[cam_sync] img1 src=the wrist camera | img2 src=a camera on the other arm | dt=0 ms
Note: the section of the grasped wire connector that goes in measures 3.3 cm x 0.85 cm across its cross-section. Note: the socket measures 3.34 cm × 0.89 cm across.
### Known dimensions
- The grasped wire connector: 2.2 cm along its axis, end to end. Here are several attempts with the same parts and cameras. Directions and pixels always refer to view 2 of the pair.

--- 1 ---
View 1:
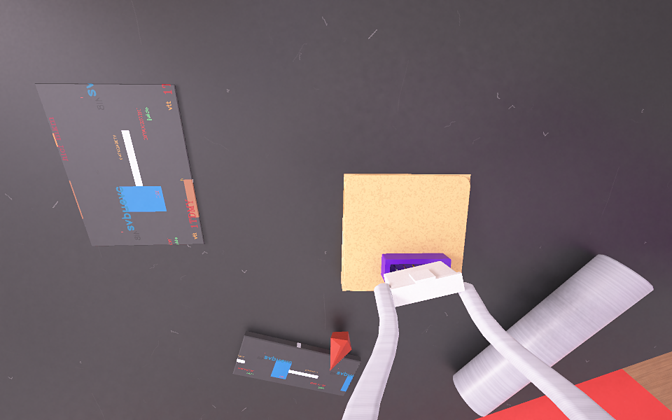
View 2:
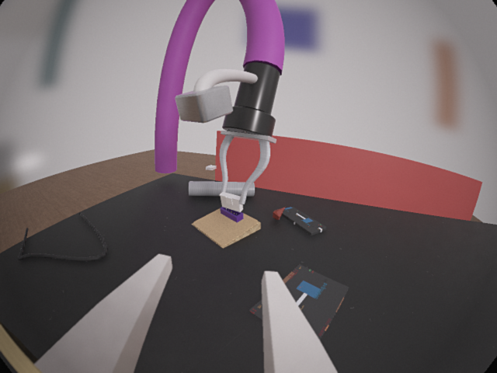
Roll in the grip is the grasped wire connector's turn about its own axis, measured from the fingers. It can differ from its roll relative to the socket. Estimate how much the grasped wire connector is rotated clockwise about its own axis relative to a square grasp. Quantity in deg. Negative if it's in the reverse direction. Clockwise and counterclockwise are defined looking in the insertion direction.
-13
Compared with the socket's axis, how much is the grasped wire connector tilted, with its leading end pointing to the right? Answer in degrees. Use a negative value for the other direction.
3
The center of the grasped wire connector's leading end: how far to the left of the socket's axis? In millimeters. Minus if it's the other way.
-2
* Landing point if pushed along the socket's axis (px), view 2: (232, 212)
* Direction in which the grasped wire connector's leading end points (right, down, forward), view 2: [0.08, 0.88, 0.48]

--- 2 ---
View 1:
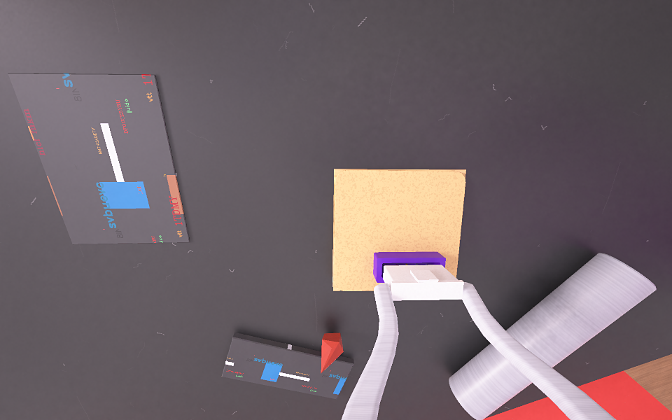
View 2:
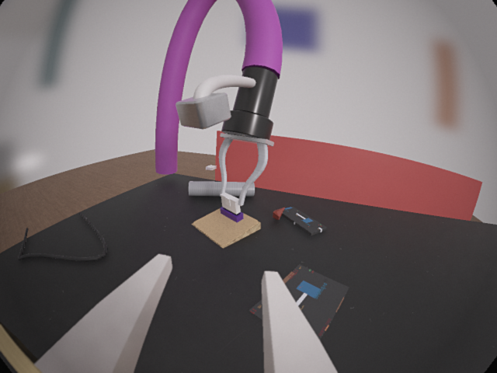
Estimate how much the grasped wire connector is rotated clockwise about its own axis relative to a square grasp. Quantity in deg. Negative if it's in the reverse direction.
0
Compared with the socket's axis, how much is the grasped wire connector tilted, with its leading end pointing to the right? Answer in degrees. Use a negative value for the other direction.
0
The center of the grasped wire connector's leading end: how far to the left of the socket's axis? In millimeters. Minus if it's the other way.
0
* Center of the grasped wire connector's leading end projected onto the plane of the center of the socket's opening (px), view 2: (231, 210)
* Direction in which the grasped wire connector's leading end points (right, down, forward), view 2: [0.04, 0.91, 0.41]

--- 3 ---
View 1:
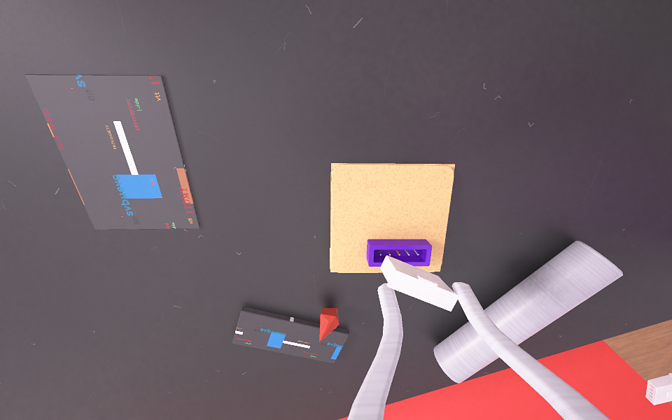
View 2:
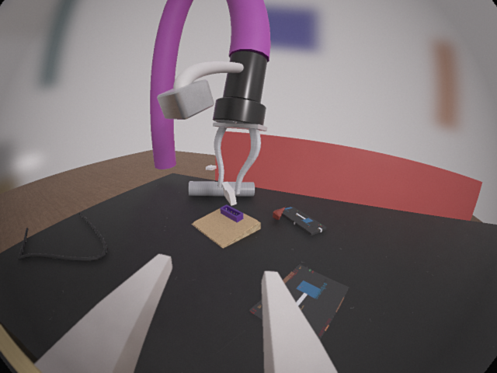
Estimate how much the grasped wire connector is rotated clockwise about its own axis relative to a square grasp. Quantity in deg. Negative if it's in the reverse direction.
23
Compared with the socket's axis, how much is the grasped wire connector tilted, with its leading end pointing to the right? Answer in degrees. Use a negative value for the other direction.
5
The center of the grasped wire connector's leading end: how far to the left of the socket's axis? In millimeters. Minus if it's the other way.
0
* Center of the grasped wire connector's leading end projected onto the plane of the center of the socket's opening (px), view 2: (231, 210)
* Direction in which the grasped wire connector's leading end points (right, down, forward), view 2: [0.11, 0.88, 0.47]

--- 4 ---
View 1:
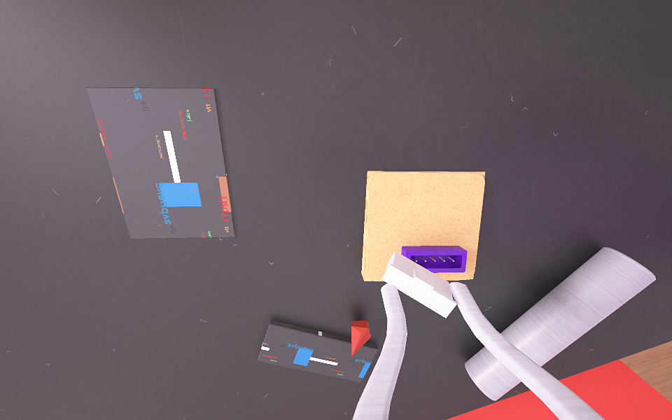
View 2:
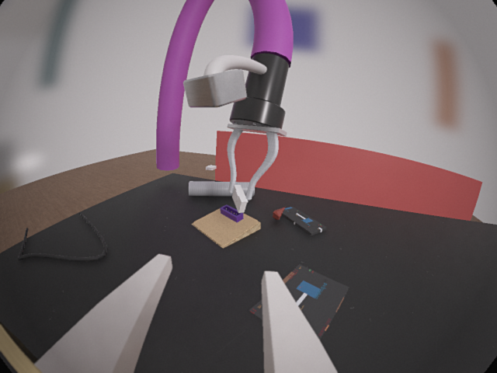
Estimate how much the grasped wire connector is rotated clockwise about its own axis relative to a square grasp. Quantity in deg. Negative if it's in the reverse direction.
26
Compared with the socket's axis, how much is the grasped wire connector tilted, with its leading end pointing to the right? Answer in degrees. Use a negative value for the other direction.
-13
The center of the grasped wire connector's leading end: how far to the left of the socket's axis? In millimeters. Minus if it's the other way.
-11
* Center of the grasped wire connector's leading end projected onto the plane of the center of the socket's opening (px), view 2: (238, 215)
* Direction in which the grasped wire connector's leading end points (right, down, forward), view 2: [-0.22, 0.79, 0.58]

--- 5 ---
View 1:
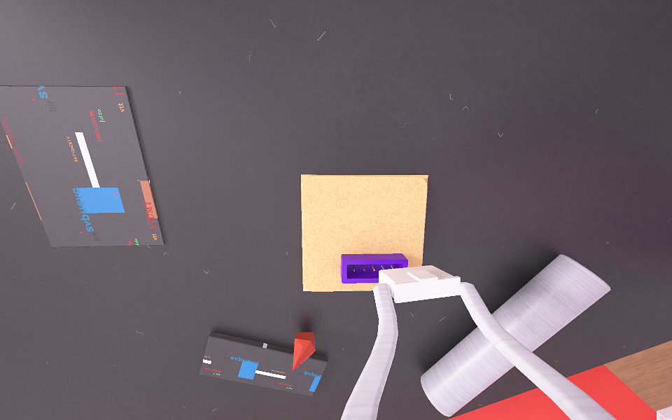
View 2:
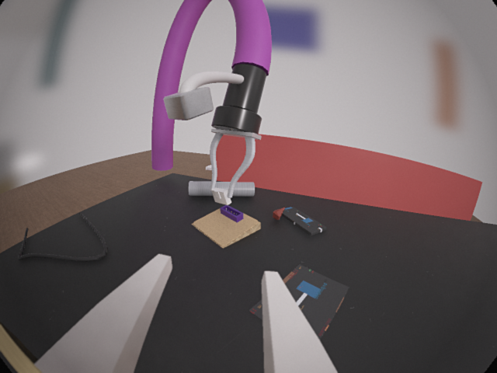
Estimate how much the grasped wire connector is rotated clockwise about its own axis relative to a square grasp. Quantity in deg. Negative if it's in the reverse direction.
-1
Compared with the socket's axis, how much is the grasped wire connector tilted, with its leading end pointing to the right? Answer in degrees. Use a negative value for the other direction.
11
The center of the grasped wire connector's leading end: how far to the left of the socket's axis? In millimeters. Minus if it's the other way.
11
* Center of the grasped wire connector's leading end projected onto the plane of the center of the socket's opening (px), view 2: (223, 207)
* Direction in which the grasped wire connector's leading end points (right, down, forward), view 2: [0.24, 0.91, 0.33]
